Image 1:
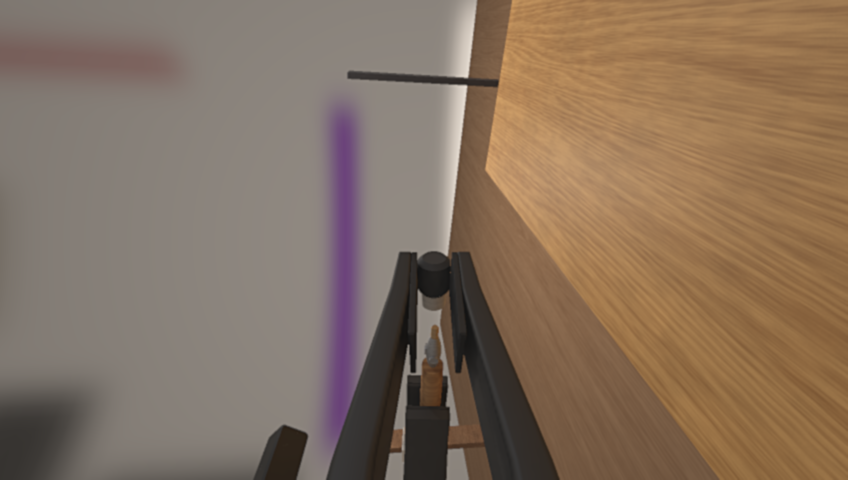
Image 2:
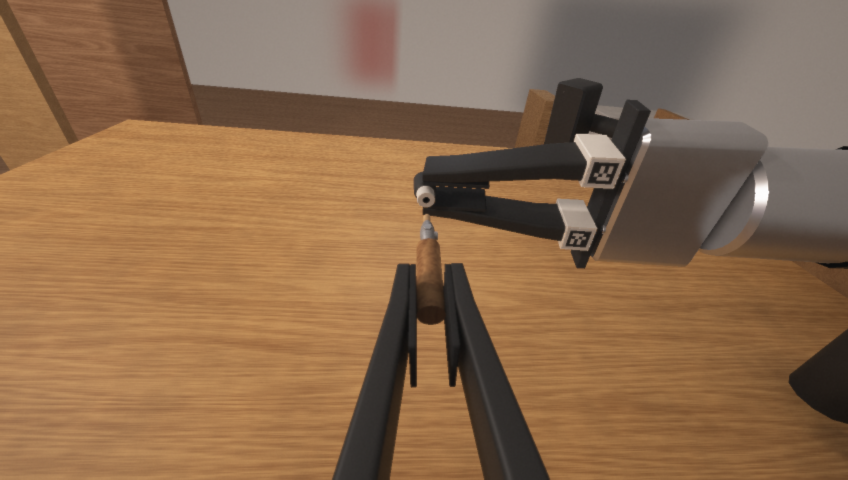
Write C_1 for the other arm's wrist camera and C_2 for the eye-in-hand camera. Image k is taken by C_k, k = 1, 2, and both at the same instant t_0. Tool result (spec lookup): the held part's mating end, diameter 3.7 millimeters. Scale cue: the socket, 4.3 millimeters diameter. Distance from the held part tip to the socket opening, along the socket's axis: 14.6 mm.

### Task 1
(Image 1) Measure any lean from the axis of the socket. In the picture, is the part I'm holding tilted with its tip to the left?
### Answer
No

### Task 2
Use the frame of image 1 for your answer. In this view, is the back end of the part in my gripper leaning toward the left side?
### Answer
Yes

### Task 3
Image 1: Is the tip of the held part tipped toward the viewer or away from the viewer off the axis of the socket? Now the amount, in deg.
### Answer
toward, 2°

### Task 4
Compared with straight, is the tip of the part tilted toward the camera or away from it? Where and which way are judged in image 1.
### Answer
The tip is tilted 2° toward the camera.

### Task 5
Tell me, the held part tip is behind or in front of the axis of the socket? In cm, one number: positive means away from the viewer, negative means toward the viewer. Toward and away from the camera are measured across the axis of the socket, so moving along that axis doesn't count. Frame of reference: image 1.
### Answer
0.06

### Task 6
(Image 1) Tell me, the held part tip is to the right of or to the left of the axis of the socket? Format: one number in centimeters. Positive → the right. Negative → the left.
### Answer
0.10
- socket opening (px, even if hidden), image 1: [433, 303]
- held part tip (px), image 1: [435, 327]
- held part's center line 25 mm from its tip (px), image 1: [432, 362]
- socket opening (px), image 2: [426, 200]
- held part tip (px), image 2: [426, 216]
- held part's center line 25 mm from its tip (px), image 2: [428, 245]
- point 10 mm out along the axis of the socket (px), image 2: [427, 209]
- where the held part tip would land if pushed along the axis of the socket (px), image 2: [425, 201]
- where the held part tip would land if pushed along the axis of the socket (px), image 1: [435, 302]
